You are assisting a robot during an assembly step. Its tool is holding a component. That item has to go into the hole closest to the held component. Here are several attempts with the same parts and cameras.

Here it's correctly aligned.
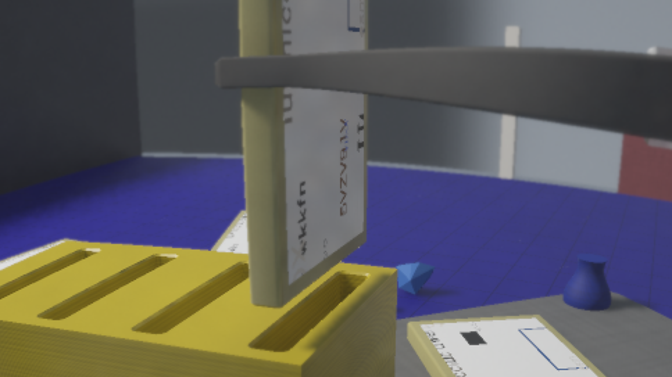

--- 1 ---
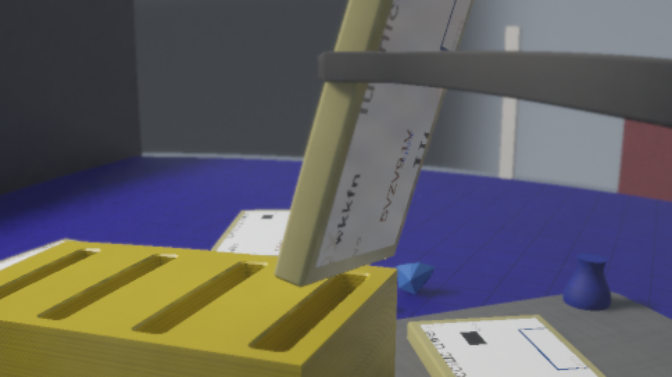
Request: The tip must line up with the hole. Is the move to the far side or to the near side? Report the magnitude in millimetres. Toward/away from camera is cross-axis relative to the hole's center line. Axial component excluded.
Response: Near side, 1.5 mm
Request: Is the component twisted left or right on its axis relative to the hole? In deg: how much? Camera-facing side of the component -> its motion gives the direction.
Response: Left, 5°
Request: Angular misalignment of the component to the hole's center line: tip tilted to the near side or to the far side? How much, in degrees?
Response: Near side, 1°
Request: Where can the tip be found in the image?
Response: (341, 265)
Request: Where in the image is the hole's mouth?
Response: (316, 305)
